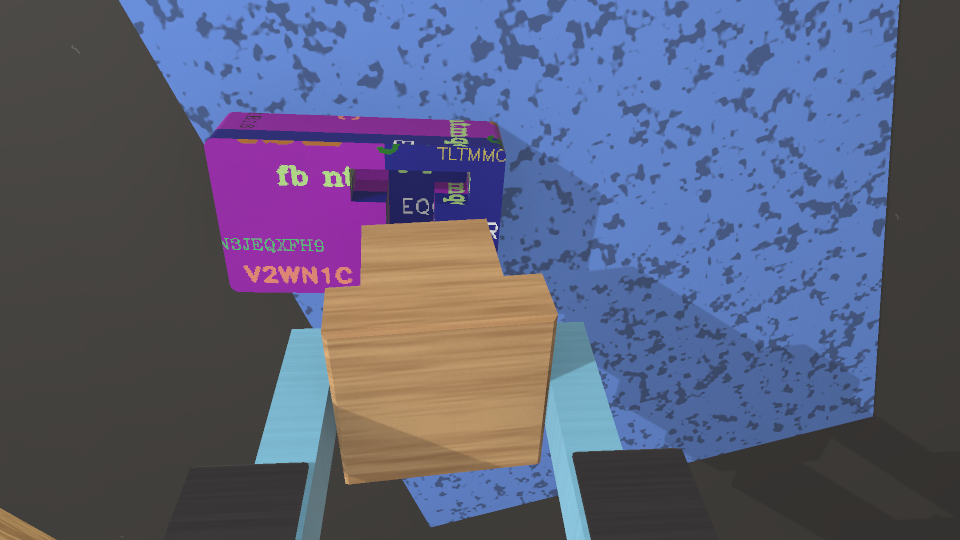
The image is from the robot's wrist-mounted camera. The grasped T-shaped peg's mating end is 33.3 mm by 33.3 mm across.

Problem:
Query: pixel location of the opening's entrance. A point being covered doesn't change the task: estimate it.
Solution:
[410, 223]

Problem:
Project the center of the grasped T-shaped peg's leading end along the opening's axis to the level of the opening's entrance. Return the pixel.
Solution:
[426, 248]

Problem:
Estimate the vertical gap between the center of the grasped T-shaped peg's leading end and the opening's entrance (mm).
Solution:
12.6 mm

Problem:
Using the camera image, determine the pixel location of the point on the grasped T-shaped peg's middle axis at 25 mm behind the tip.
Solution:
[433, 328]

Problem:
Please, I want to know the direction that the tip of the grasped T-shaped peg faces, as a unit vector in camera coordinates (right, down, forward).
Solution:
[-0.14, -0.57, 0.81]

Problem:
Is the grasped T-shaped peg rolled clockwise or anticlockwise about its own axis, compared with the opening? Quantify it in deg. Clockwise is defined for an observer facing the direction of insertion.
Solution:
Anticlockwise, 2°

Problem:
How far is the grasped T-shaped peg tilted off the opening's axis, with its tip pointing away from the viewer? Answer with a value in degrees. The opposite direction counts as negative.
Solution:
-2

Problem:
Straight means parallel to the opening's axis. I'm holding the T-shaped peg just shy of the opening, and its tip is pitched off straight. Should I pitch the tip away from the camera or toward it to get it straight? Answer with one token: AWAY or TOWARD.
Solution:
AWAY

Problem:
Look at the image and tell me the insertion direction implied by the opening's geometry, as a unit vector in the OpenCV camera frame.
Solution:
[-0.07, -0.54, 0.84]

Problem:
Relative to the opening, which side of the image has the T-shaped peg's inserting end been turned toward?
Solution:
Left

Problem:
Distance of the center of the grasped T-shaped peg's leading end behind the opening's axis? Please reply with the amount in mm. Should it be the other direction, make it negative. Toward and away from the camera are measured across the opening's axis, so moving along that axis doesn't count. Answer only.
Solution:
8.3

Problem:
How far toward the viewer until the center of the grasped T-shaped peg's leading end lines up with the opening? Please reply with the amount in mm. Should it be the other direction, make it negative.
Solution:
8.3

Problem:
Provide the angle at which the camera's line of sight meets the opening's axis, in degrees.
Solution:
29°

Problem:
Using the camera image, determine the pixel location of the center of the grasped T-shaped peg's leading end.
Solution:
[426, 271]

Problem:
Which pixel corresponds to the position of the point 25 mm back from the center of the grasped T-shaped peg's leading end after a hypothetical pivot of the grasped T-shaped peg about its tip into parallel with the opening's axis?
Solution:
[425, 326]
